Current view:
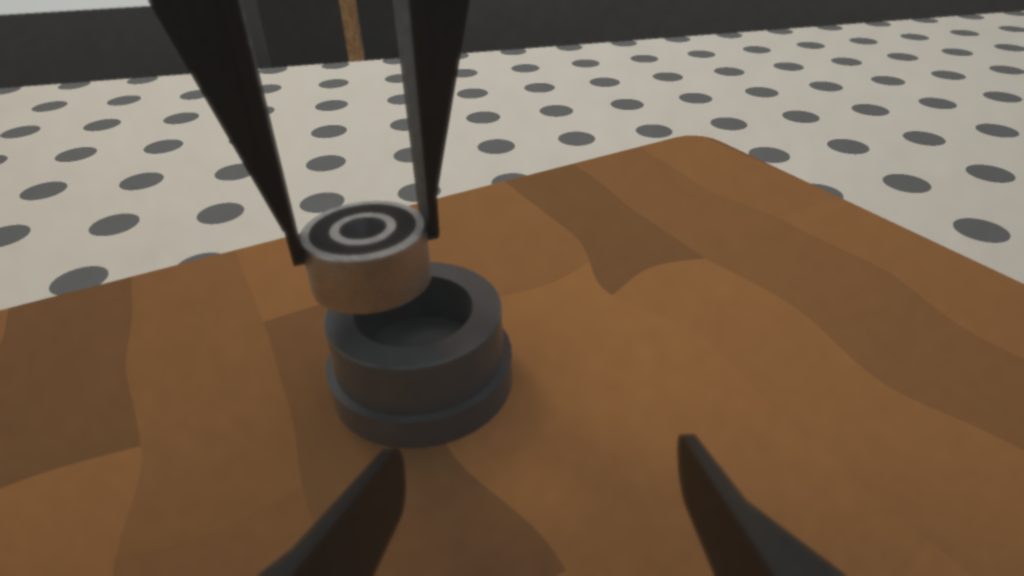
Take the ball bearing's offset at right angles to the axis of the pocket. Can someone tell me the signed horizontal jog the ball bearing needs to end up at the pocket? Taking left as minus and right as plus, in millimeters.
+8.0 mm
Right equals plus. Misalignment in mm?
-8.0 mm
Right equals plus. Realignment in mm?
8.0 mm
